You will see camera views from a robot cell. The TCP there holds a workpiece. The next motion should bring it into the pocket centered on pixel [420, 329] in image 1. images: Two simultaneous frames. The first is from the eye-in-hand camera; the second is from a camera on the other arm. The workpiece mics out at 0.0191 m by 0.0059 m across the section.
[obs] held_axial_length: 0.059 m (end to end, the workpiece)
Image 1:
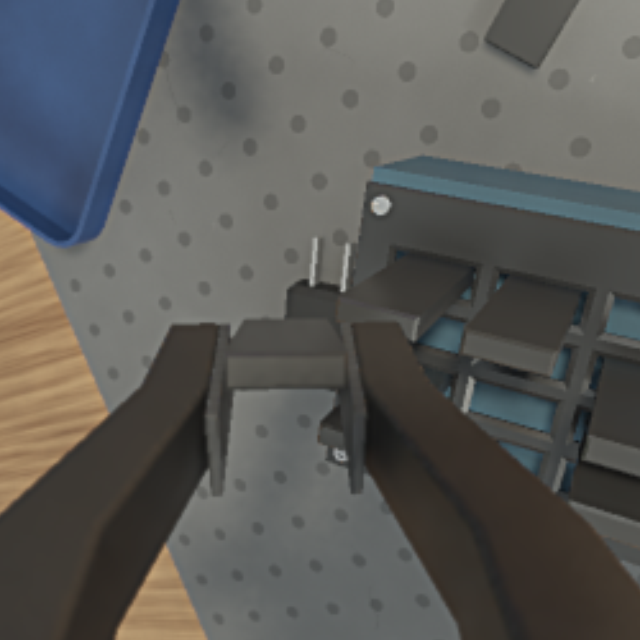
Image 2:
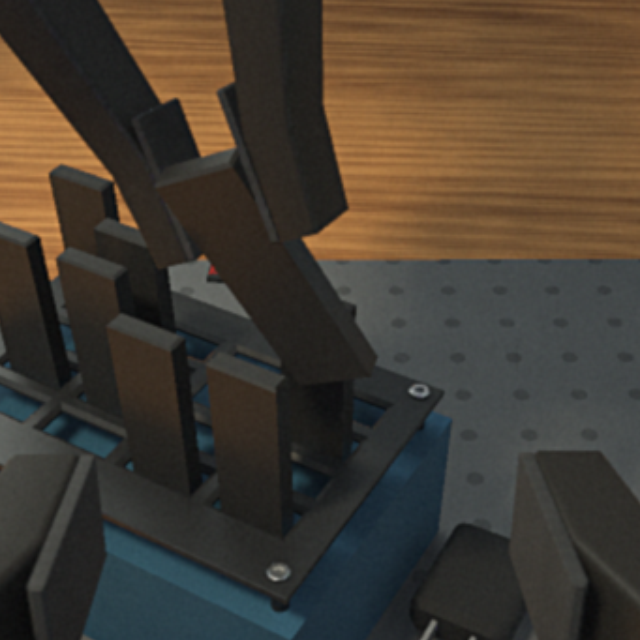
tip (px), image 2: [339, 373]
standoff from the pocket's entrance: 48.7 mm
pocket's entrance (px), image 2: [288, 469]
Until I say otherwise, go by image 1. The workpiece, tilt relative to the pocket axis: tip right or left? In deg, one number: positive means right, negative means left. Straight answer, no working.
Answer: -25
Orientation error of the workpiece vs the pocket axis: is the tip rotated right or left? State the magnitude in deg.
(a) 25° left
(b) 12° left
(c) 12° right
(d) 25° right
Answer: a
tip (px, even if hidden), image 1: [285, 331]
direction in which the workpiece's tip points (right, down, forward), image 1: [-0.02, -0.14, 0.99]
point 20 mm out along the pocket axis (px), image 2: [286, 415]
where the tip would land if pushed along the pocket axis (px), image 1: [358, 285]
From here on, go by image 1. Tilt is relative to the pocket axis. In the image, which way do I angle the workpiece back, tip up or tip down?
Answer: Tip up
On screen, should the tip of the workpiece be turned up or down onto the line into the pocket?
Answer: up
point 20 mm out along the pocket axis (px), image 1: [399, 350]
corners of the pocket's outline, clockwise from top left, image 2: [262, 444], [333, 473], [315, 496], [243, 465]
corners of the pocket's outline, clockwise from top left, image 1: [385, 304], [463, 323], [456, 355], [380, 335]
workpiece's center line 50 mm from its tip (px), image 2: [221, 202]
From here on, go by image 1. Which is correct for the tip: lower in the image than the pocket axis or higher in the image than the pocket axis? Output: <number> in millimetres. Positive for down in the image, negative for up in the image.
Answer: -10.8
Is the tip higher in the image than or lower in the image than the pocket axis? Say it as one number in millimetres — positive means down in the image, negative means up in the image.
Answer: -10.8
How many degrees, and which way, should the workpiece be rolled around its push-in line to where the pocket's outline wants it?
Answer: 10° clockwise.
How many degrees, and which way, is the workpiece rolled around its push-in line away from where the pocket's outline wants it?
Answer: 10° counterclockwise.
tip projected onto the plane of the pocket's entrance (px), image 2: [337, 517]
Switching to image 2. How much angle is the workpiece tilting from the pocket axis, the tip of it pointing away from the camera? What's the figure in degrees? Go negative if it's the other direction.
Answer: 1
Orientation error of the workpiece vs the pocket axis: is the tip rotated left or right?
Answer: right
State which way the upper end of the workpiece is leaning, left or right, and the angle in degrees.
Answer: Left, 28 degrees
